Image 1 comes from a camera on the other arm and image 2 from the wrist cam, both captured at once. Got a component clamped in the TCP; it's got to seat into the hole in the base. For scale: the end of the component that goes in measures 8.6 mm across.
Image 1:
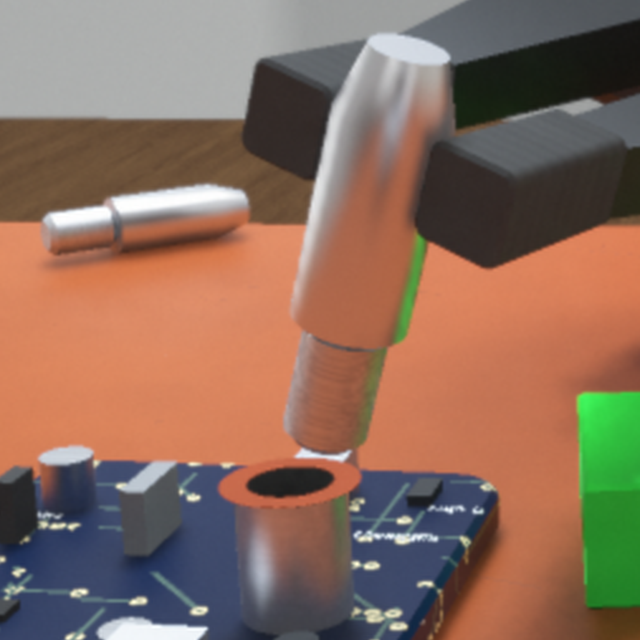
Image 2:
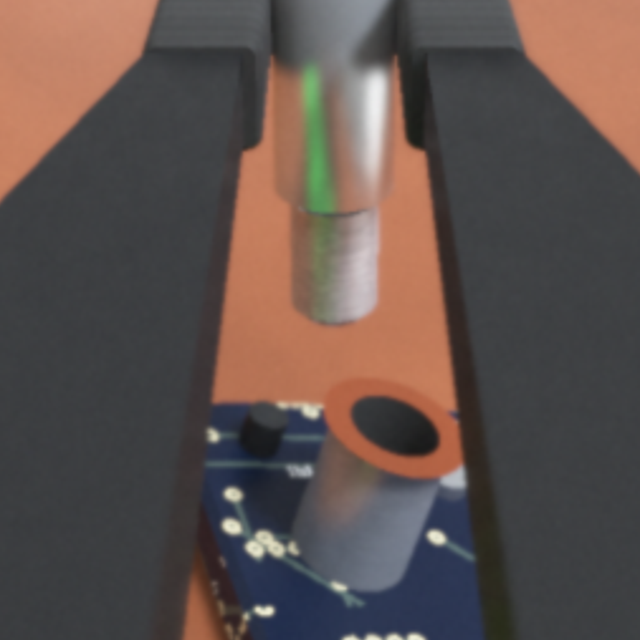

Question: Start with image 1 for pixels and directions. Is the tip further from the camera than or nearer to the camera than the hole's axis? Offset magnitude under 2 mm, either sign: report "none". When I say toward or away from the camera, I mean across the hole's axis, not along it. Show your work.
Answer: Image 1: tip at [323, 439], hole at [290, 482]
Image 2: tip at [333, 310], hole at [395, 426]
Let g be the gap along the axis, d the offset away from image 1's camera, and s the offset to the right in image 1
s ≈ 3.6 mm
In image 1 it looks 4.0 mm out along the axis: 0.94 g + 0.35 d = 4.0
In image 2 it looks -9.8 mm across the axis (right is positive): 0.82 d - 0.57 s = -9.8
Solving: g = 7.8 mm, d = -9.4 mm
Answer: Nearer
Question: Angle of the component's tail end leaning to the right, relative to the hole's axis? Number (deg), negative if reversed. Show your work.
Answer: Tip at [323, 439]
30 mm back along its center line: [381, 173]
If it were straight, that would be at [306, 151]
The difference has a component of 72.6 px to the right
At about 10.46 px/mm, that's 72.6 / 10.46 = 6.9 mm
Its tail end leans asin(6.9 / 30) = 13° that way, so its tip points to the left
Answer: 13
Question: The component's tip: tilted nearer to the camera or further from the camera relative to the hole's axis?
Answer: Further
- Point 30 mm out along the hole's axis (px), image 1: [273, 210]
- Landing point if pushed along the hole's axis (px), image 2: [310, 374]
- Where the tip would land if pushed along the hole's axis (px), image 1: [327, 511]
